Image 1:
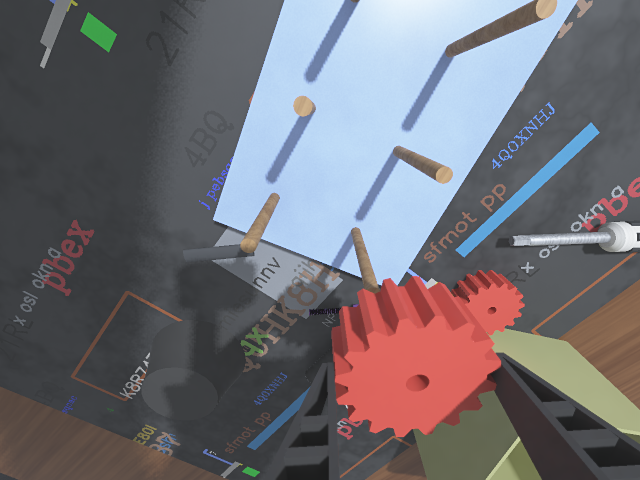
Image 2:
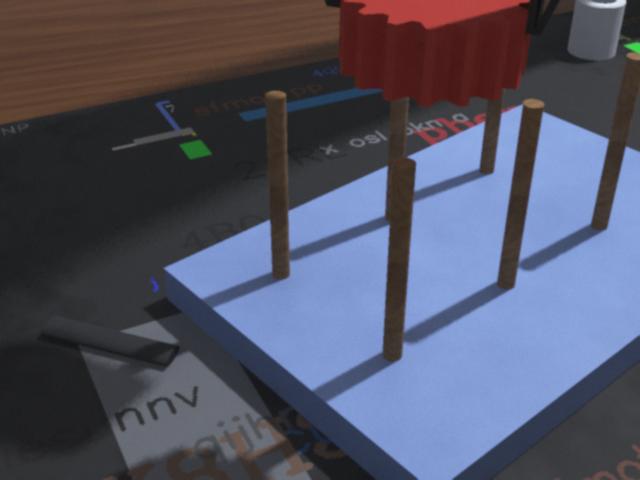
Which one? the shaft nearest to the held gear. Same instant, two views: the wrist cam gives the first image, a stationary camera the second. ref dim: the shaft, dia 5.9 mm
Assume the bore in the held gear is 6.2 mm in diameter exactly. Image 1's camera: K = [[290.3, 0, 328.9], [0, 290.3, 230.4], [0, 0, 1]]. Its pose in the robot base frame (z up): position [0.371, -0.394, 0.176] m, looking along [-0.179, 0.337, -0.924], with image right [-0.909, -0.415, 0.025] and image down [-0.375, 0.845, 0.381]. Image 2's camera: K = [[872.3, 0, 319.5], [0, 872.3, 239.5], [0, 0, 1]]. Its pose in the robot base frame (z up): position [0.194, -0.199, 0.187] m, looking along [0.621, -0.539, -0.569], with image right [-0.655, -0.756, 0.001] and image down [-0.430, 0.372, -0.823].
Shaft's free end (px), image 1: (373, 293)
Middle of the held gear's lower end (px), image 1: (399, 335)
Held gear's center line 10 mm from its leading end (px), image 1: (409, 360)
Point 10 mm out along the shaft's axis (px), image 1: (377, 309)
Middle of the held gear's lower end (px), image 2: (430, 65)
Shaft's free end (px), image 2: (404, 163)
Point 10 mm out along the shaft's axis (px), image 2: (406, 127)
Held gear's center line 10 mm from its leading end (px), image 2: (434, 25)
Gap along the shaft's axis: 26.1 mm
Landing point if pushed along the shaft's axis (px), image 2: (422, 162)
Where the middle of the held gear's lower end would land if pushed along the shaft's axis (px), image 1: (383, 288)
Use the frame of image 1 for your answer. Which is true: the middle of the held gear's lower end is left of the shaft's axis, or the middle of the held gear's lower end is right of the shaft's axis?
Right
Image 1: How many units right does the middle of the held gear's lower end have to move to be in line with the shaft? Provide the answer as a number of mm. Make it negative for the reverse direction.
-4.6
